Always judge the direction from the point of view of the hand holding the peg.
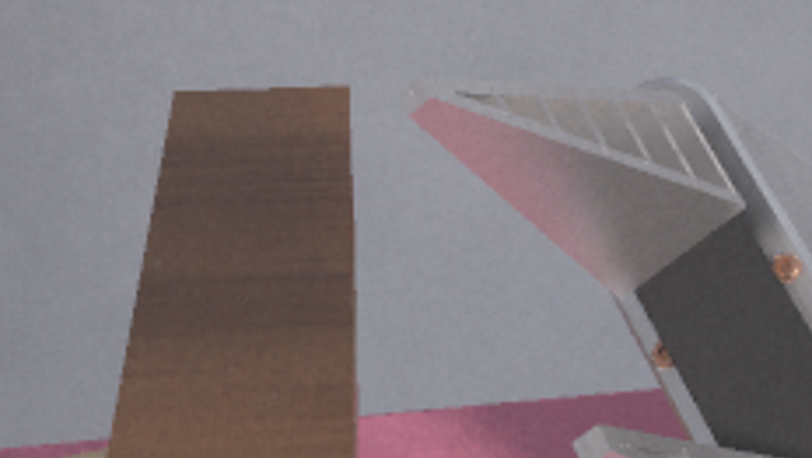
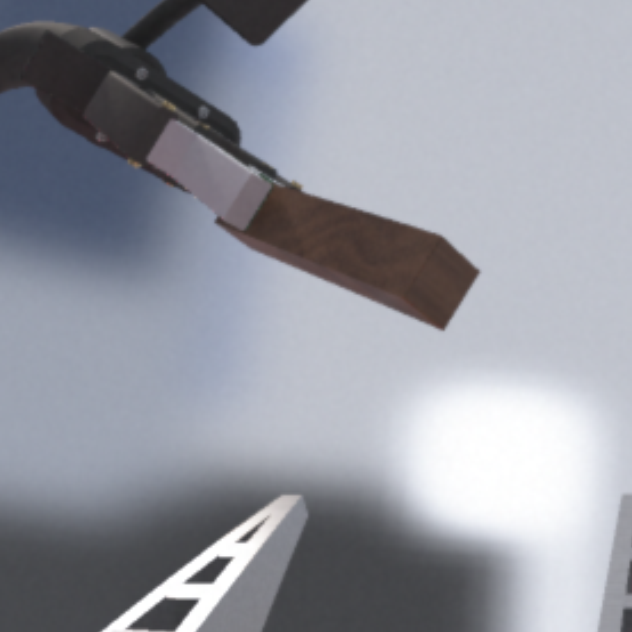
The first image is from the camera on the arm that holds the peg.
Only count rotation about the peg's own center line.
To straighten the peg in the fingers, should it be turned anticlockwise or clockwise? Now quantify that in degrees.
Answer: 6 deg clockwise
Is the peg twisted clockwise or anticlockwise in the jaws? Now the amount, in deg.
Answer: 6 deg anticlockwise
